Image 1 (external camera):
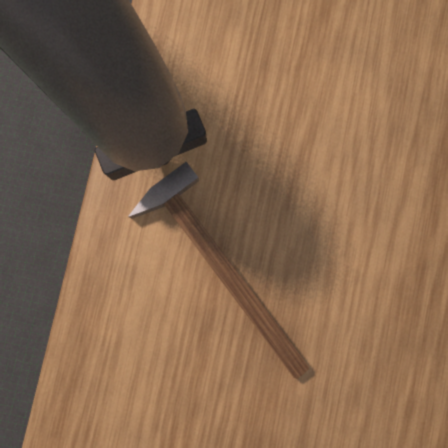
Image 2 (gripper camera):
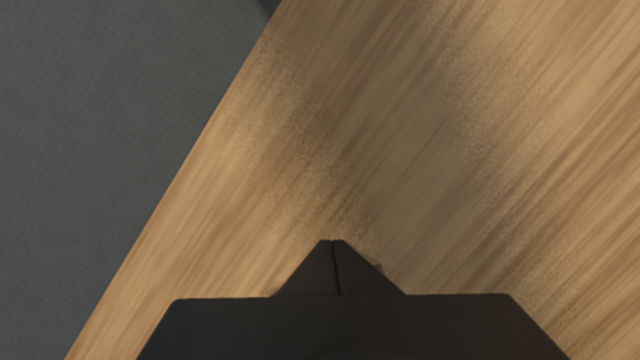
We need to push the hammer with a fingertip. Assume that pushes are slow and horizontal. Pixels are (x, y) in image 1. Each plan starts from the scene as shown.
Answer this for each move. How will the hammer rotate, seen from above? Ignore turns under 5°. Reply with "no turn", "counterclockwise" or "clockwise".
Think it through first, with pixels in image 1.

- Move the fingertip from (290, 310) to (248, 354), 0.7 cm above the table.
Center of mass: (177, 204)
Looking along the push, its line passes 17.2 cm left of the center of mass.
Pushing on the left turns it clockwise.
Answer: clockwise

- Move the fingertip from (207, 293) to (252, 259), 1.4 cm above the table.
Center of mass: (177, 204)
Looking along the push, its line passes 10.0 cm right of the center of mass.
Pushing on the right turns it counterclockwise.
Answer: counterclockwise
